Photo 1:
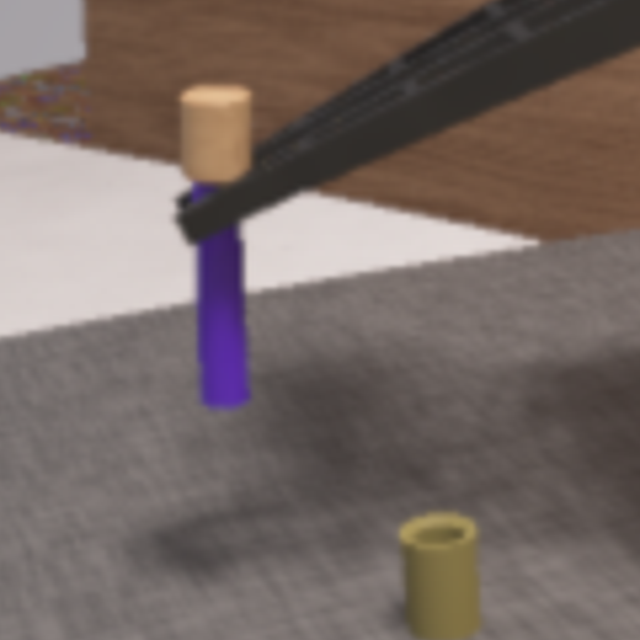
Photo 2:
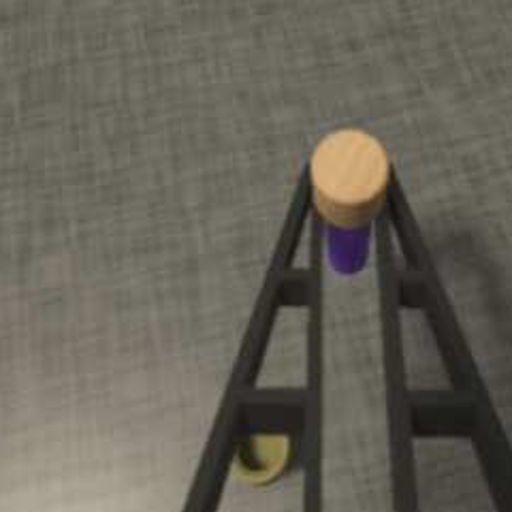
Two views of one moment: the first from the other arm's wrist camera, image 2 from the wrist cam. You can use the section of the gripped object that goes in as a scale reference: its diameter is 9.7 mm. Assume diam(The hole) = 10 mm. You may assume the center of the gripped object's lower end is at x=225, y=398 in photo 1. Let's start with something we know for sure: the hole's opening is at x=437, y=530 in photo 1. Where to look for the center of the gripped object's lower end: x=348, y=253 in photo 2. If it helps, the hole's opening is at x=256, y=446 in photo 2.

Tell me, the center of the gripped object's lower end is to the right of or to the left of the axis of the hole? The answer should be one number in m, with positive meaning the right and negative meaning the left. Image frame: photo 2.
+0.0216
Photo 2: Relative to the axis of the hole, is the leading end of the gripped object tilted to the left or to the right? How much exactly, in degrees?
right, 2 deg
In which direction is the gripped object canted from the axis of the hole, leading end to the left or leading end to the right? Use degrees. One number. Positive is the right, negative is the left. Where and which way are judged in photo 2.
+2
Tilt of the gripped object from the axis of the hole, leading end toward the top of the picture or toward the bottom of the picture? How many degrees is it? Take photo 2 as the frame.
up, 2 deg
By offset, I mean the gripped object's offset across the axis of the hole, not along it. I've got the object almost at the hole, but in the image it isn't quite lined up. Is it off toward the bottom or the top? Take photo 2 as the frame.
top
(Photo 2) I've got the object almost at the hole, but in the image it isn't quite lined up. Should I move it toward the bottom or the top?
bottom
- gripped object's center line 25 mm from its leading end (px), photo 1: x=219, y=276
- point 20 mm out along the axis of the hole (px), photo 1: x=432, y=433
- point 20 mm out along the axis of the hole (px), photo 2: x=250, y=438
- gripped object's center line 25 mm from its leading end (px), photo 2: x=348, y=223
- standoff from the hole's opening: 0.0232 m
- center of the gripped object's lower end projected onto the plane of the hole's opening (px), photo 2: x=345, y=279
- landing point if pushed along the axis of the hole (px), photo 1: x=236, y=508
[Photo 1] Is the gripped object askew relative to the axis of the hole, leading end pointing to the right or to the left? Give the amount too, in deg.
left, 2 deg
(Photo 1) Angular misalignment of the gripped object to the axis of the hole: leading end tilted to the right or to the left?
left
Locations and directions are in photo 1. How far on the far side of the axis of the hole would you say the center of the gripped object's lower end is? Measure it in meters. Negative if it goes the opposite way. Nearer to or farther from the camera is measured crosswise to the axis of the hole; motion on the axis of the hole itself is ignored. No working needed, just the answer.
+0.0194
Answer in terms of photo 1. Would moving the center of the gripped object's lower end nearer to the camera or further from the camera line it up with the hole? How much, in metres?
nearer, 0.0194 m
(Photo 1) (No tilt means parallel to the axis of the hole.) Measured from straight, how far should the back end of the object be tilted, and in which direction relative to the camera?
2°, away from the camera
